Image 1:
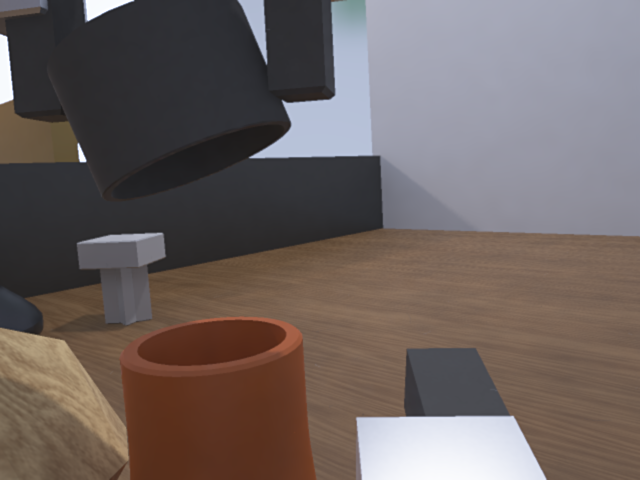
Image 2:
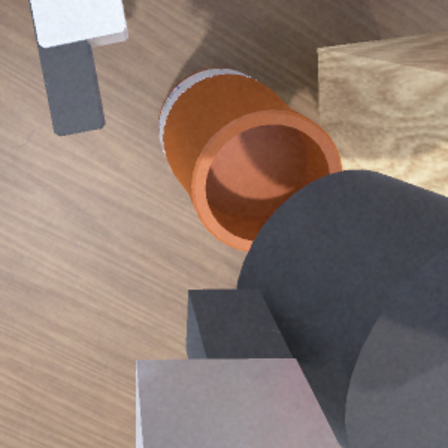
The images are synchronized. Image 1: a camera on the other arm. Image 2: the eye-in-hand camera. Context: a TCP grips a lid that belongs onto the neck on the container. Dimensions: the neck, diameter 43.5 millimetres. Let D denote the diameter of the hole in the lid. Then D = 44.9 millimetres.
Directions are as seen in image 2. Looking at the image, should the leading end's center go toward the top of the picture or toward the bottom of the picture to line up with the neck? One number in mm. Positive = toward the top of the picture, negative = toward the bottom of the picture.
7
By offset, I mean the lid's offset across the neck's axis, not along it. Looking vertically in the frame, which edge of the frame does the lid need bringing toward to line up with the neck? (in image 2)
The top edge
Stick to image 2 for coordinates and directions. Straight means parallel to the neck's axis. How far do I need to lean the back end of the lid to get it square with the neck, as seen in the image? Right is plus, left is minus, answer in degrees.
-20°
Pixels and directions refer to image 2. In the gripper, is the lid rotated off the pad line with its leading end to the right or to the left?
left
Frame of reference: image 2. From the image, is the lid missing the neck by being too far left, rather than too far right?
No
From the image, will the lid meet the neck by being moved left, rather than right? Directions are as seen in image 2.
Yes
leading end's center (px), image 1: [201, 163]
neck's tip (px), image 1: [213, 339]
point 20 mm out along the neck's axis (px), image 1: [206, 259]
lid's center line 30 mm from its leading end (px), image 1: [152, 50]
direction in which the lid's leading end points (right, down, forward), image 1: [0.39, 0.92, 0.04]
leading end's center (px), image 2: [331, 277]
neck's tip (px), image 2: [267, 185]
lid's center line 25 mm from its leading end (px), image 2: [432, 341]
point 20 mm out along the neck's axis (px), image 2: [289, 210]
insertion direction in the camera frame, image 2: [0.00, -0.31, 0.95]
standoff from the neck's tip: 43 mm
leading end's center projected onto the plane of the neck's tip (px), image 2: [273, 206]
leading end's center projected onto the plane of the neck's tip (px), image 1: [215, 331]
